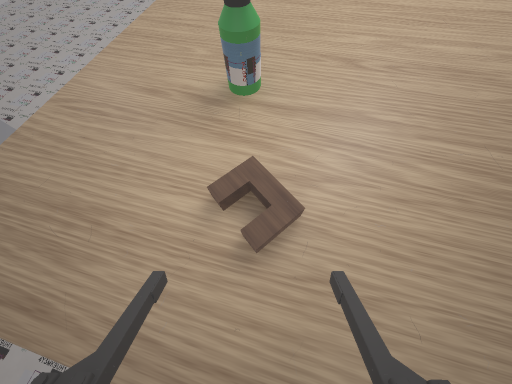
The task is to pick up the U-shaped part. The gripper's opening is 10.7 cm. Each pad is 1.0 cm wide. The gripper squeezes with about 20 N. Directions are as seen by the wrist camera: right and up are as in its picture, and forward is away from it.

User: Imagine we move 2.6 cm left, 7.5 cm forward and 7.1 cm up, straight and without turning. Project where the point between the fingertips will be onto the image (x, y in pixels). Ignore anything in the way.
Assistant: (226, 176)

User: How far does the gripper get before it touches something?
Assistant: About 5.9 cm

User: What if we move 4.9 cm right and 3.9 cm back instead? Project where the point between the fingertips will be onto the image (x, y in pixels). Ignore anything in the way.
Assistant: (352, 316)
